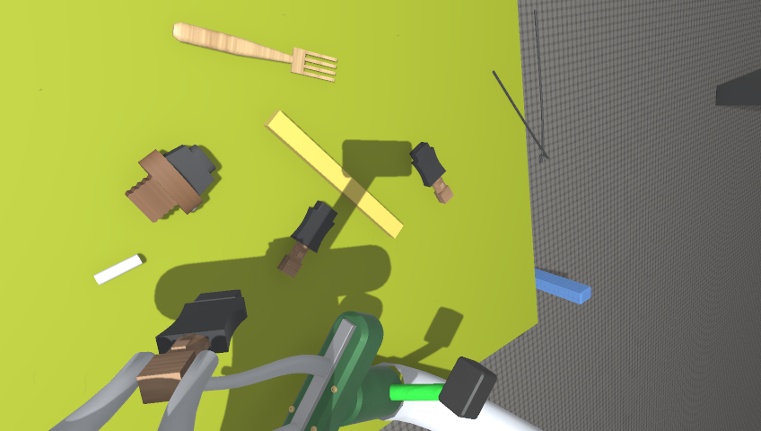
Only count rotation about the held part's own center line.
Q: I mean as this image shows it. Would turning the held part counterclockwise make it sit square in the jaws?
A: no

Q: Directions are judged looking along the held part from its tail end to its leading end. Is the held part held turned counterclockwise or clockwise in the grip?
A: counterclockwise

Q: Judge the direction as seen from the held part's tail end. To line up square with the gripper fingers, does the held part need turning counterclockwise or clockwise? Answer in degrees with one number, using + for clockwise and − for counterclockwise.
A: 6
